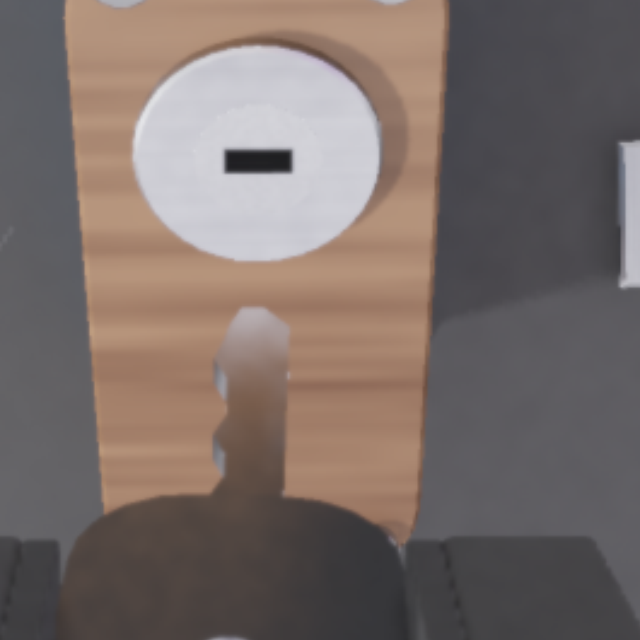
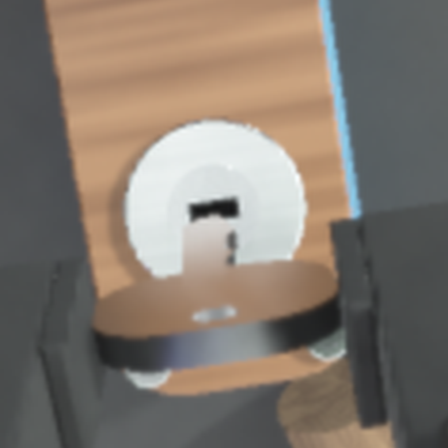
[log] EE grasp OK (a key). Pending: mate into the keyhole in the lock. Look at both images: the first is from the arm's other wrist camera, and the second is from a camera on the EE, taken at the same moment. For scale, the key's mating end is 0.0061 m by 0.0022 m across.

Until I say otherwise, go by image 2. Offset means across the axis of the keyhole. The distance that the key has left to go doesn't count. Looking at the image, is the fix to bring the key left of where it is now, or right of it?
The fix is to bring it left.
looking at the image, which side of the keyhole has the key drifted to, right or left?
right
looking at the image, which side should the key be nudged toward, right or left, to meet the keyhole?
left
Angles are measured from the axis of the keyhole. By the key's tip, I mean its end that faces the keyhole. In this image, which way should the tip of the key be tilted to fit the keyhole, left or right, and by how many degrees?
Right, 3 degrees
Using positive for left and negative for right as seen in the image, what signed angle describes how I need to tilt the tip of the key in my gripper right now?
-3°
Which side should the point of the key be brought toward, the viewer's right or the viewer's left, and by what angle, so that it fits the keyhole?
The viewer's right, 3°
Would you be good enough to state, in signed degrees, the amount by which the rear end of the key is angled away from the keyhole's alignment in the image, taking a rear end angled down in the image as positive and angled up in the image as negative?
+7°
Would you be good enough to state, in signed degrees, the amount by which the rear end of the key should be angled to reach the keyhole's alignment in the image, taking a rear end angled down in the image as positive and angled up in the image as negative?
-7°
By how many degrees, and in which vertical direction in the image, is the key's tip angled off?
7° up
